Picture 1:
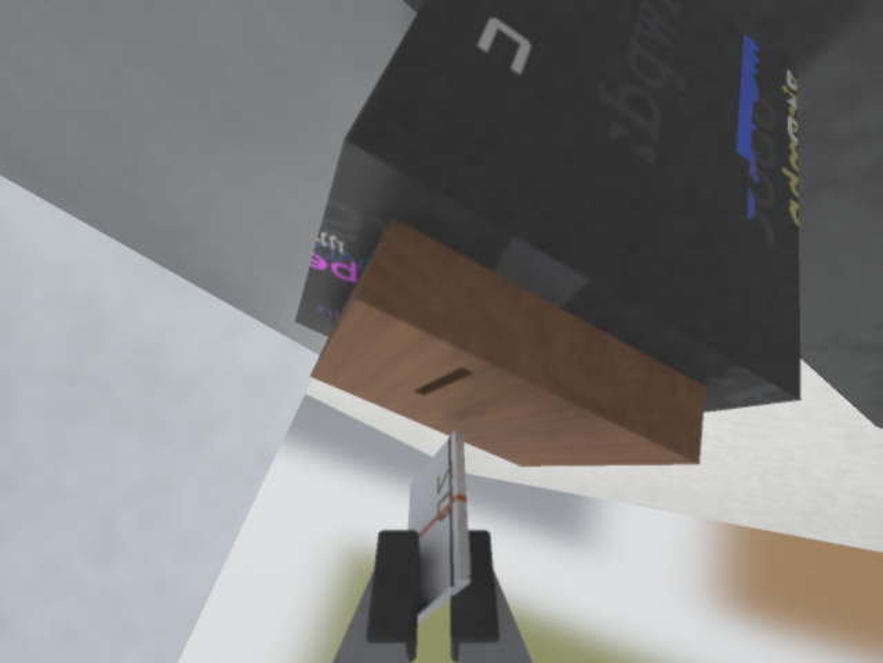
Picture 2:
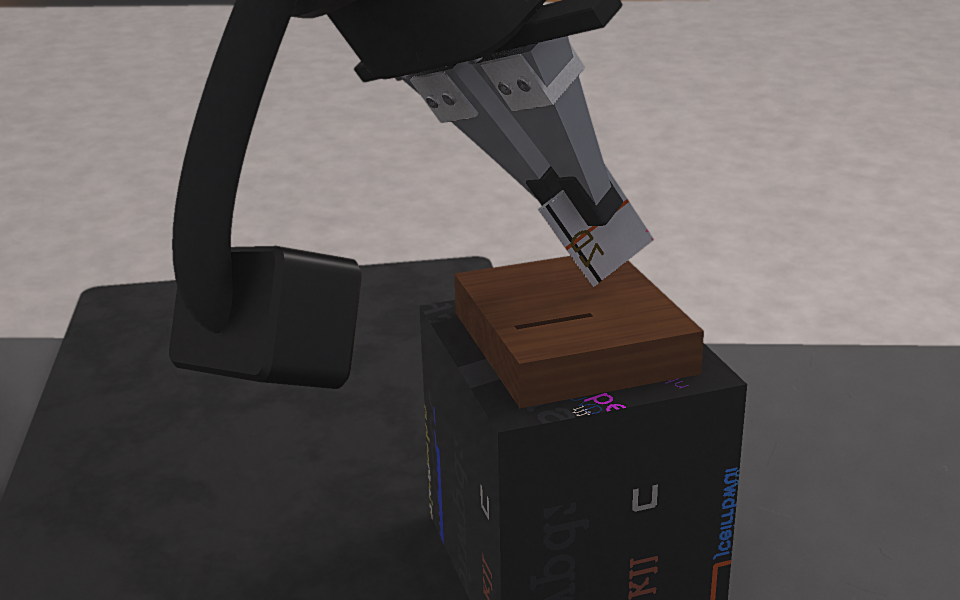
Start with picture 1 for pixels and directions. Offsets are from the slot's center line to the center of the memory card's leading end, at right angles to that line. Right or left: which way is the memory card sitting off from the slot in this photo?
right
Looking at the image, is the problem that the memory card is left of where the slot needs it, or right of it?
It's right of it.
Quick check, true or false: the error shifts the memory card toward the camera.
False
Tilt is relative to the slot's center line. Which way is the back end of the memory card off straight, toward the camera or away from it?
Toward the camera, by 29.5°.
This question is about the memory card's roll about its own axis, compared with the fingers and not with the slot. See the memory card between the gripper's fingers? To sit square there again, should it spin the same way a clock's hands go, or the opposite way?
It should spin the opposite way to a clock's hands, by 27.2°.
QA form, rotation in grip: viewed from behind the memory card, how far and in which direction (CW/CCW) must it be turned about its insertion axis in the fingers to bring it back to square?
27.2° CCW
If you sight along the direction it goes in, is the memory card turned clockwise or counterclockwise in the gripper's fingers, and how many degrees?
Clockwise, 27.2 degrees
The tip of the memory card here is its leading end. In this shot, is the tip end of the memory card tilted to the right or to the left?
It's tilted to the left.
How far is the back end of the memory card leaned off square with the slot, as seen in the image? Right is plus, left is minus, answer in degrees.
13.9°
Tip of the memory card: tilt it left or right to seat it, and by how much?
Right by 13.9°
